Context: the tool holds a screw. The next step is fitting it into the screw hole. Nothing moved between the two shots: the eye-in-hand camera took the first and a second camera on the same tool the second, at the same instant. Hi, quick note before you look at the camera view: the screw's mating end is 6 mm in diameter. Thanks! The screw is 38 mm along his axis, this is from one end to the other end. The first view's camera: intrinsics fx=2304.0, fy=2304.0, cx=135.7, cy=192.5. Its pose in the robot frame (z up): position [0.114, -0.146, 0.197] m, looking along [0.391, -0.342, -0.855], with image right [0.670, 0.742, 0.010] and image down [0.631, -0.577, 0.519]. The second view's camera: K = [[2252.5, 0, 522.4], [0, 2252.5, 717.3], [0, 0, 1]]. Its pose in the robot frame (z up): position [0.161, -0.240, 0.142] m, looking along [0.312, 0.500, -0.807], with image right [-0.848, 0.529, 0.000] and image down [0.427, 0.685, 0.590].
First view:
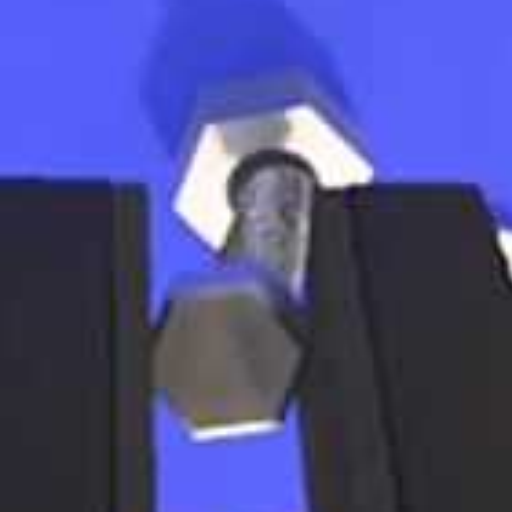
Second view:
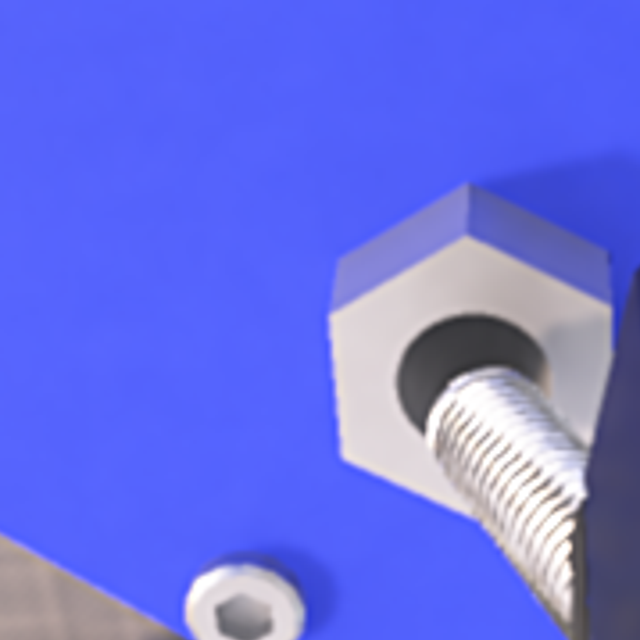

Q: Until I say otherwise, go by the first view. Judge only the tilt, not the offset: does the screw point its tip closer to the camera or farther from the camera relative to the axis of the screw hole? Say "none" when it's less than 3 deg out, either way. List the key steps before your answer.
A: If it were straight, the screw would be seen about 32° from end-on
It's seen about 15° from end-on
Its tail end leans 32 - 15 = 17° closer to the camera, so its tip points farther from the camera
Answer: farther

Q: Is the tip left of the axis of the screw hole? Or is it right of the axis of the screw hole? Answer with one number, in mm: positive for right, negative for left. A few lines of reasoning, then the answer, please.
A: Tip at (280, 203), screw hole at (272, 190)
Gap along the axis ≈ 3.1 mm
Pushed straight in, it lands at (278, 182)
Its miss has a component of 6.2 px right
Scale that way ≈ 13.02 px/mm
Offset = 6.2 / 13.02 = 0.5 mm
Answer: +0.5

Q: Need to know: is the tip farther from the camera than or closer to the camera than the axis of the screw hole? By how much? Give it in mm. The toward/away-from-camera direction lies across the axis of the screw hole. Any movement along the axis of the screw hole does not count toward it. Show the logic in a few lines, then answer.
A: The first view: tip at (280, 203), screw hole at (272, 190)
The second view: tip at (486, 425), screw hole at (474, 384)
Let g be the gap along the axis, d the offset away from the first view's camera, and s the offset to the right in the first view
s ≈ 0.5 mm
In the first view it looks 1.1 mm out along the axis: 0.52 g + 0.85 d = 1.1
In the second view it looks 0.6 mm across the axis (right is positive): -1.0 d = 0.6
Solving: g = 3.1 mm, d = -0.6 mm
Answer: closer, 0.6 mm

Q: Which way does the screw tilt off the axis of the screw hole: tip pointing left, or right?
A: right
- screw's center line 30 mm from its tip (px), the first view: (238, 321)
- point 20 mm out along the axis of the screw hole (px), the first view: (290, 338)
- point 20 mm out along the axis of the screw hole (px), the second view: (465, 615)
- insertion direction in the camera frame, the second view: [0.00, -0.59, 0.81]
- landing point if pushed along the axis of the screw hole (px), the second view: (487, 393)

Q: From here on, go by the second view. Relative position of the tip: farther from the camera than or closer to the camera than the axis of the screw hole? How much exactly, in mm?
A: farther, 0.5 mm
